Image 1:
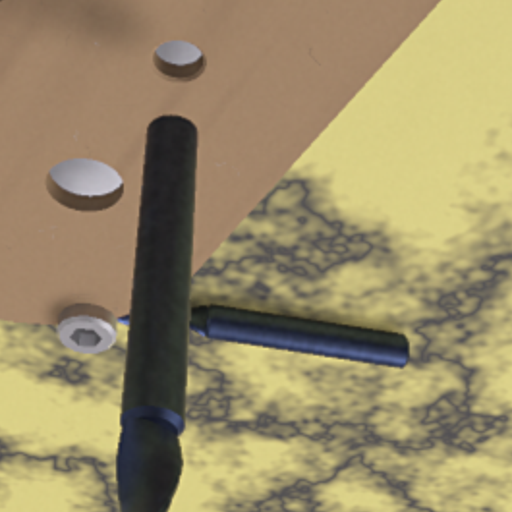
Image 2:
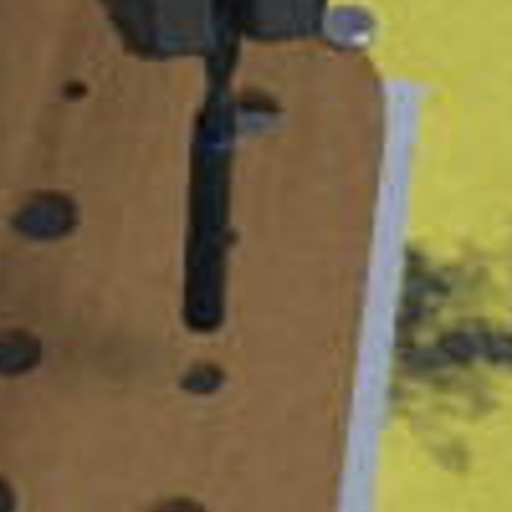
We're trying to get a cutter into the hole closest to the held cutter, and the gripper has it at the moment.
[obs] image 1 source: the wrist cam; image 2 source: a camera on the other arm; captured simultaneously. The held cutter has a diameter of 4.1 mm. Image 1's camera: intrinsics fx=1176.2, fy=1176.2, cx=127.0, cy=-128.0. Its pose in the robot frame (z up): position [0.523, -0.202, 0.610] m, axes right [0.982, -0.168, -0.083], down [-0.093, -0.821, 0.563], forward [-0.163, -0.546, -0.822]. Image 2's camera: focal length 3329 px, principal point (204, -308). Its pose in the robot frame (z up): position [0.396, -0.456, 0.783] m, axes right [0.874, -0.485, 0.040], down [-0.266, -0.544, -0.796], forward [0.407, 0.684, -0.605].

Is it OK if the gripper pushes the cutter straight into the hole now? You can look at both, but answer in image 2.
Yes. It's lined up and straight, so push it straight in.
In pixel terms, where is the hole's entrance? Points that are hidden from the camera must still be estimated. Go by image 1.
(177, 61)
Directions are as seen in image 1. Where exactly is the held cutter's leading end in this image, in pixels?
(172, 129)
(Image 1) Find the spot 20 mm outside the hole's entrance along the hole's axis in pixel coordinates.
(164, 257)
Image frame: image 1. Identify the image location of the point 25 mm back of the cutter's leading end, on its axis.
(152, 427)
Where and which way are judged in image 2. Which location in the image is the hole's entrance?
(200, 376)
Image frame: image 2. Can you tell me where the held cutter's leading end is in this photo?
(202, 320)
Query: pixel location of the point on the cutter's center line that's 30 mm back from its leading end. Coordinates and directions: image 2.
(215, 92)
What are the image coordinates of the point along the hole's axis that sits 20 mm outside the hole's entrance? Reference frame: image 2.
(208, 231)
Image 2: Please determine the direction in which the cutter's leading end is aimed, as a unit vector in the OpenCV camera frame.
[-0.04, 0.80, 0.60]
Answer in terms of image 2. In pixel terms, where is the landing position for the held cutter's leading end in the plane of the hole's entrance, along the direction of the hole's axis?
(199, 375)
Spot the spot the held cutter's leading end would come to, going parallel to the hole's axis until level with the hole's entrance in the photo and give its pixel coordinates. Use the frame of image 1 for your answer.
(177, 60)
